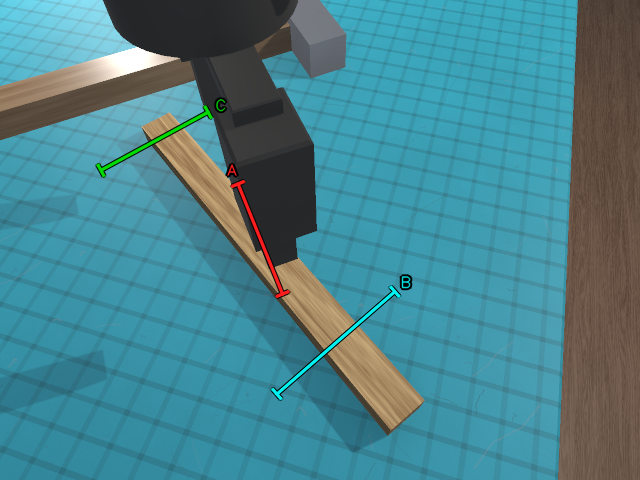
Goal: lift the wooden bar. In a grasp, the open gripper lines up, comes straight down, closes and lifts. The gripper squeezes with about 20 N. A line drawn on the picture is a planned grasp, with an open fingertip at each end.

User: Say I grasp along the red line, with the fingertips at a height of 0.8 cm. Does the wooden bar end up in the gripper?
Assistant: No.
